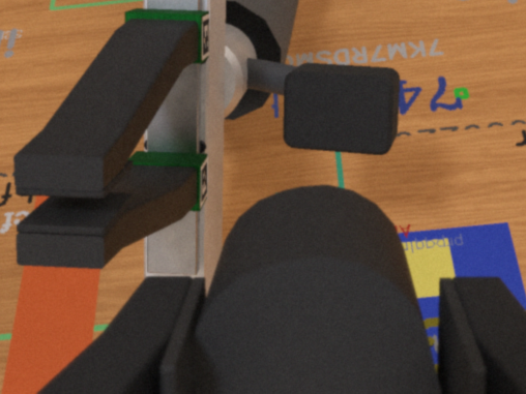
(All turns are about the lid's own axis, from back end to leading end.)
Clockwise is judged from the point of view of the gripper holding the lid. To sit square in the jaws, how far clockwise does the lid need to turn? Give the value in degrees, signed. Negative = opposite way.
+13.6
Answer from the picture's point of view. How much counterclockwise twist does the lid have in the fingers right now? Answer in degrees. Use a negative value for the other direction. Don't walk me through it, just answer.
+13.6
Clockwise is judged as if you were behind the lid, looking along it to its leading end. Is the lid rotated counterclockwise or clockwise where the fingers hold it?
Counterclockwise
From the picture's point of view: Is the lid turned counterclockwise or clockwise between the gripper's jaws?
Counterclockwise
